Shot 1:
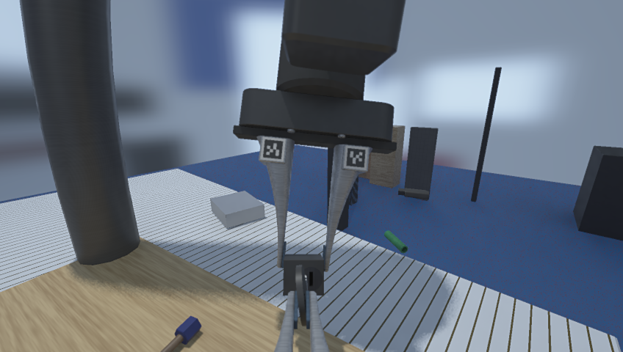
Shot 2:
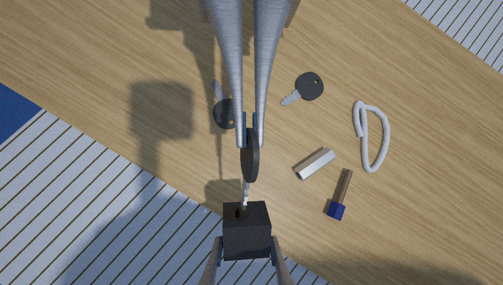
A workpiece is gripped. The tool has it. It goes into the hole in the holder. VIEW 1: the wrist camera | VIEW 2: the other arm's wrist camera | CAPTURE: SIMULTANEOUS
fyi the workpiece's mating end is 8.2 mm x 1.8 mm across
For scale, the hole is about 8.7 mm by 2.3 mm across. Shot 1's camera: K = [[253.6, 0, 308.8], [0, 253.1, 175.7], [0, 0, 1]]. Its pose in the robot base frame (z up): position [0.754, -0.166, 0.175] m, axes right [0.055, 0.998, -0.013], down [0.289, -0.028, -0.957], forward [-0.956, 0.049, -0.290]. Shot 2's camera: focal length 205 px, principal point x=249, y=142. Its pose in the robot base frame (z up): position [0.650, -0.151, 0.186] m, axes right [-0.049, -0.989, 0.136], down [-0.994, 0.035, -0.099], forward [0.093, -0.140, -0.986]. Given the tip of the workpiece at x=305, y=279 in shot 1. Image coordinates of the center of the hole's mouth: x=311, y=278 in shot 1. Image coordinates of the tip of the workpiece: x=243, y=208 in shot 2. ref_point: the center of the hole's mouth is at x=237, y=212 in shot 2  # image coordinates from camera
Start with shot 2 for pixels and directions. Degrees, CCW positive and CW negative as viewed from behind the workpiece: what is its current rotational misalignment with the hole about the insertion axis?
8°
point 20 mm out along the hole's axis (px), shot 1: x=313, y=288
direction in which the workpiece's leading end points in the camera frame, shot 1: [0.03, 0.19, 0.98]
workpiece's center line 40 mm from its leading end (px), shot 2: x=250, y=141
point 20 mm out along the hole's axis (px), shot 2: x=236, y=180
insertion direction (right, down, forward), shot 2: [-0.01, 0.94, 0.34]
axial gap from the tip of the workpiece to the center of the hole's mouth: 3 mm
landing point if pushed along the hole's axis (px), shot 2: x=243, y=212
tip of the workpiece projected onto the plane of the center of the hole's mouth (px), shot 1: x=305, y=278
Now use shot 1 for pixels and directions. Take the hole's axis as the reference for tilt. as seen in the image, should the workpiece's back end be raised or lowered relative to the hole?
it should be lowered.
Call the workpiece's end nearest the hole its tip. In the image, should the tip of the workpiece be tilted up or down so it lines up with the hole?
up
